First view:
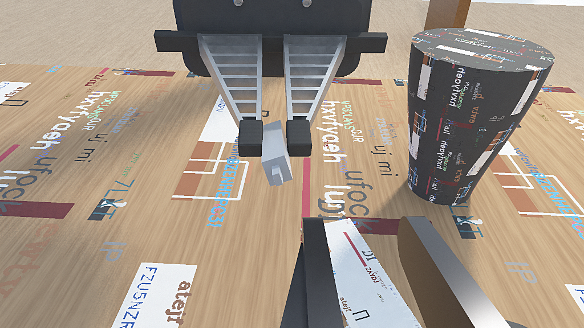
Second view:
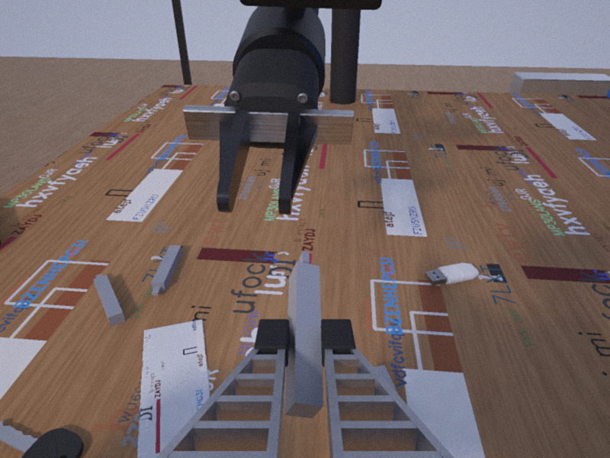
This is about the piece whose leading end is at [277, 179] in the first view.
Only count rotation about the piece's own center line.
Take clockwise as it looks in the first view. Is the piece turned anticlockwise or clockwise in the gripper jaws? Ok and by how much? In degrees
Anticlockwise, 18°

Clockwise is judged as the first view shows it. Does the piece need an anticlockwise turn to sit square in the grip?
No

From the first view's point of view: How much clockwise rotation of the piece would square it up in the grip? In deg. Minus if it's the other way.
18
